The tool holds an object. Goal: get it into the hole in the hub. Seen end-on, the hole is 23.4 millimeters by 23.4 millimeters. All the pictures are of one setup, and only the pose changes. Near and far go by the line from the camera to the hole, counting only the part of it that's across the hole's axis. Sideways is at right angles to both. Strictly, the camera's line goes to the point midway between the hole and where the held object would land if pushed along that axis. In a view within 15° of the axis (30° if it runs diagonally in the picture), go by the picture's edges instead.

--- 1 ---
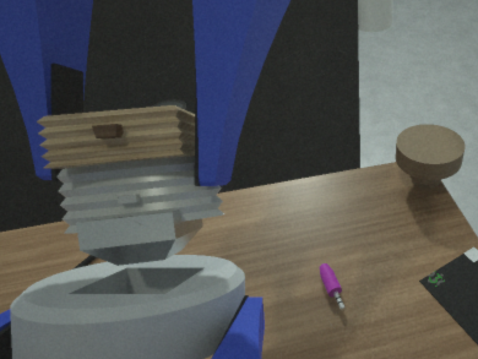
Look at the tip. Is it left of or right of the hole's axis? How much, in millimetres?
right, 1.9 mm
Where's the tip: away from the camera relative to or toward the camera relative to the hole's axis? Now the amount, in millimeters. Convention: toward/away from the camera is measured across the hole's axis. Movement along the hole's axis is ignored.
away, 2.6 mm
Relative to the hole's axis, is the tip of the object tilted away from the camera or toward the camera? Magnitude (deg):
toward, 3.2°
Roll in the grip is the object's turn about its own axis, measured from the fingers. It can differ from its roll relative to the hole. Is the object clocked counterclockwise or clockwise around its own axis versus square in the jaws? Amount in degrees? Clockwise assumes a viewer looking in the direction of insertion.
counterclockwise, 10.9°

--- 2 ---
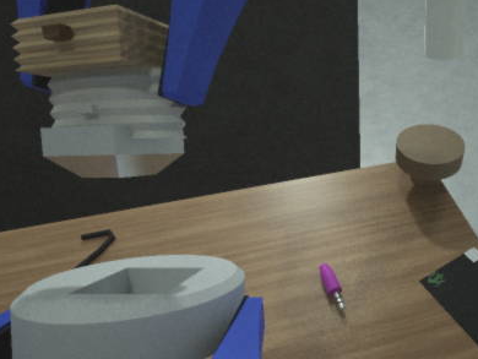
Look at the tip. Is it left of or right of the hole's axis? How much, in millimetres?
left, 4.7 mm
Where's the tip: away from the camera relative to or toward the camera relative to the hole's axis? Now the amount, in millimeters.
away, 4.2 mm
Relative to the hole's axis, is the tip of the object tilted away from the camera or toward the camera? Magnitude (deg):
away, 1.4°
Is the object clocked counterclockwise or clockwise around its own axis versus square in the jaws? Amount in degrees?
counterclockwise, 0.7°

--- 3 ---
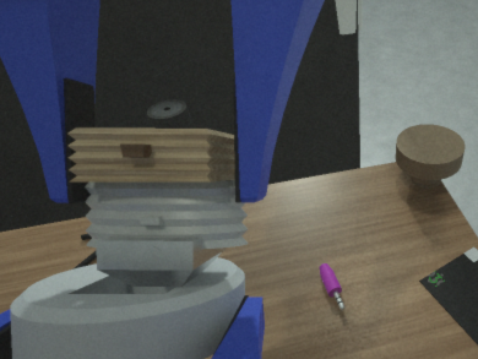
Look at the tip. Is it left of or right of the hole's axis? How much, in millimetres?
right, 6.0 mm
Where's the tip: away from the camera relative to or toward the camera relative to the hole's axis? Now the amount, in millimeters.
toward, 4.9 mm
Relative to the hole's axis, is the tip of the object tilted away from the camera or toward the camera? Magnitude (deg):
away, 0.2°
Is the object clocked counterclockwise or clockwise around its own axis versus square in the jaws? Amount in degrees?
0.0°

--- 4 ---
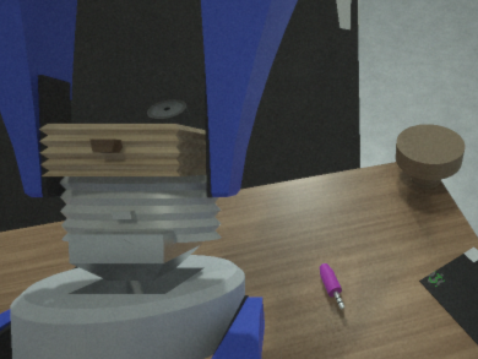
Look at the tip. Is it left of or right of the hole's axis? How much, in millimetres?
0.0 mm
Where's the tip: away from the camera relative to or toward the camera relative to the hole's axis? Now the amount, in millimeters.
0.0 mm
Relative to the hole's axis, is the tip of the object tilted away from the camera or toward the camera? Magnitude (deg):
0.0°
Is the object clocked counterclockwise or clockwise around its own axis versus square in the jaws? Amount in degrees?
0.0°

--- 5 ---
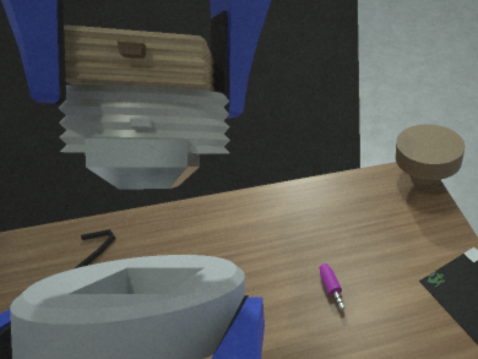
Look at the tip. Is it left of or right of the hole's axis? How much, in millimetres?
right, 2.3 mm
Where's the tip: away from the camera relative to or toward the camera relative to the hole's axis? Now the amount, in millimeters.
away, 3.3 mm
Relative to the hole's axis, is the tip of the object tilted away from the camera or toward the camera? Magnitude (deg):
0.0°
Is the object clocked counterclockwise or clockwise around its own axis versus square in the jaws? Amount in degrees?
clockwise, 28.9°

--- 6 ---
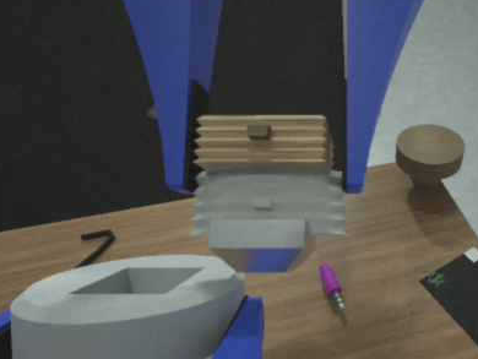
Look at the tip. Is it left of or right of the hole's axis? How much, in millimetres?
right, 30.2 mm
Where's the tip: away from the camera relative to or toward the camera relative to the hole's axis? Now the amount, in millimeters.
toward, 15.1 mm
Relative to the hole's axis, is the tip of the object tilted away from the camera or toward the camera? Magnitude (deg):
toward, 13.3°
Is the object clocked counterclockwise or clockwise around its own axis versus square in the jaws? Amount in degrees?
0.0°

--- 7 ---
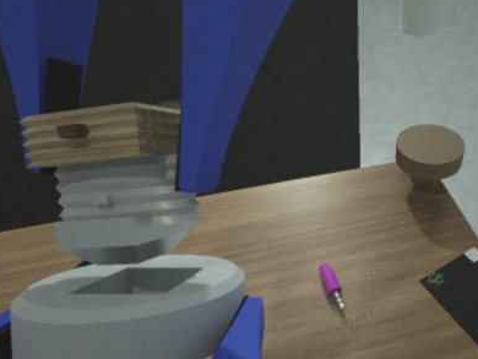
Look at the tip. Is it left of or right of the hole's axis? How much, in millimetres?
left, 1.9 mm
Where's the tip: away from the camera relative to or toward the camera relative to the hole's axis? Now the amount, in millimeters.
away, 2.1 mm
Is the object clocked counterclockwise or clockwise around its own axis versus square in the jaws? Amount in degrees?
counterclockwise, 0.8°
